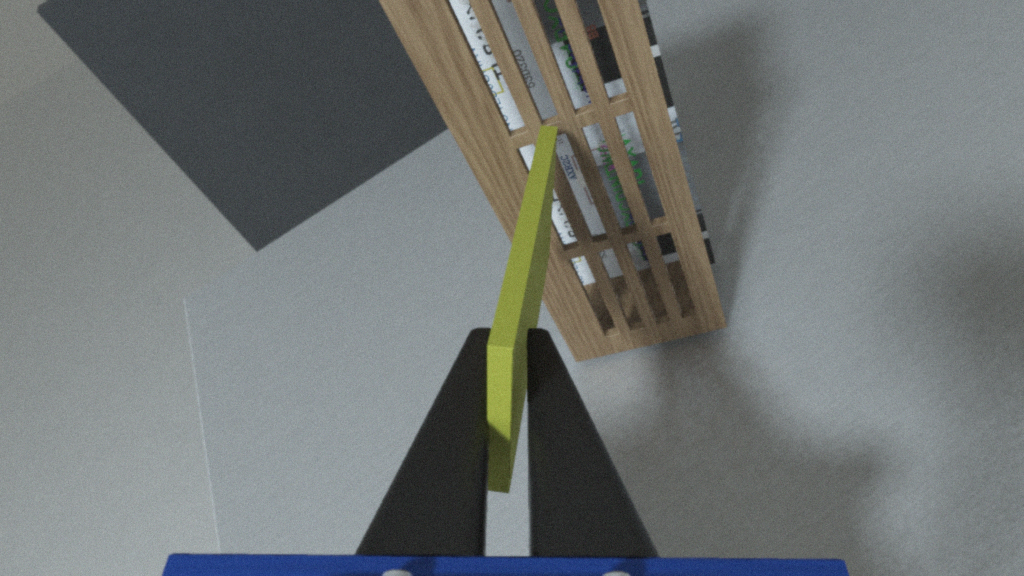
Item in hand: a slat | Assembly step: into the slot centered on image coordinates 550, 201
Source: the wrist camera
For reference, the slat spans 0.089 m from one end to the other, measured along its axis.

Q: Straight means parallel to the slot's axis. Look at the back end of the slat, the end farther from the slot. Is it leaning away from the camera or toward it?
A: Toward it
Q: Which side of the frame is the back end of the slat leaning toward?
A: Left
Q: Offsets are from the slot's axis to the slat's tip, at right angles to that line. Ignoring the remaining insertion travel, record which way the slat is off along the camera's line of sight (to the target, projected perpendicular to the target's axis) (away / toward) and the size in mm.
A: Toward, 10 mm
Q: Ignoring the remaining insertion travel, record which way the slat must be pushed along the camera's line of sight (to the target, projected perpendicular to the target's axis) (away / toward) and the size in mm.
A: Away, 10 mm
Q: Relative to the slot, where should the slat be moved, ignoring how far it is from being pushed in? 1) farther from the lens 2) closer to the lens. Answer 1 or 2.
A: 1
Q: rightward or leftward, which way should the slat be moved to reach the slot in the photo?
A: rightward
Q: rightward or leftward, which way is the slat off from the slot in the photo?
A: leftward
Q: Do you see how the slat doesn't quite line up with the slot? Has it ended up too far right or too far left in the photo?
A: It's ended up too far left.
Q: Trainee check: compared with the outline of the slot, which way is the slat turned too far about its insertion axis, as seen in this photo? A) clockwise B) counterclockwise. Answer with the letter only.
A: A
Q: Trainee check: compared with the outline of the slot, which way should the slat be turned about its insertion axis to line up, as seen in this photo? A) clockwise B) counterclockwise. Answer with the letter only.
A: B
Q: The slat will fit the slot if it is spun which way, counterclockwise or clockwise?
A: counterclockwise
